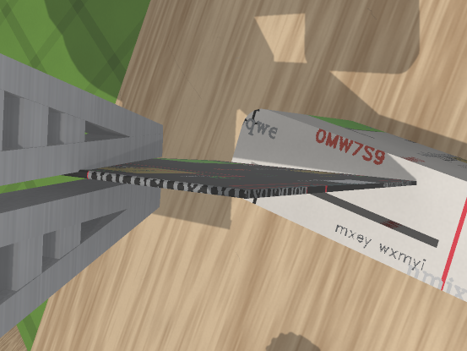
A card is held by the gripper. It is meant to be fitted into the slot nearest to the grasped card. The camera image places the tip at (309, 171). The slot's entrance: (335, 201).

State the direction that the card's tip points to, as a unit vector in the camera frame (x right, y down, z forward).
[0.36, 0.13, 0.92]
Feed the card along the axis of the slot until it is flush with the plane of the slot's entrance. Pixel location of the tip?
(318, 171)
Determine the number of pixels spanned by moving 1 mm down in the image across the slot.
4.1
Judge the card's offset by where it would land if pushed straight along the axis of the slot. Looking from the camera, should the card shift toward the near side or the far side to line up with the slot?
Near side
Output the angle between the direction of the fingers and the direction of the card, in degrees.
7°
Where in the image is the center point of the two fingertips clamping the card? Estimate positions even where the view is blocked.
(143, 164)
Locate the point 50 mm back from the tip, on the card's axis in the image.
(203, 170)
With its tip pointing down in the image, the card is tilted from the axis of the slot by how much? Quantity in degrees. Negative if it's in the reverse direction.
1
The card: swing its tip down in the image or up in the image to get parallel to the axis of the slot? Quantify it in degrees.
Up, 1°
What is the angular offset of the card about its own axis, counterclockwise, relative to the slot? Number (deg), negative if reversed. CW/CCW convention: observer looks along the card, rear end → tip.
14
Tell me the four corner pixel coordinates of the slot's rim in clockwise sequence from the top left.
(252, 162), (437, 239), (434, 247), (250, 168)
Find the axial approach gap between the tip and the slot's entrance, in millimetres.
4.8 mm
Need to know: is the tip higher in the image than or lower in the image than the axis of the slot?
Higher
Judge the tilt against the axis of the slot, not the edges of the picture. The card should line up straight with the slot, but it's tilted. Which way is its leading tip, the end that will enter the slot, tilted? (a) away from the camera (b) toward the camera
a
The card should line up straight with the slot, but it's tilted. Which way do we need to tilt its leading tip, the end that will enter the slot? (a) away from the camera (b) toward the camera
b
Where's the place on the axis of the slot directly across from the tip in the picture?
(327, 202)
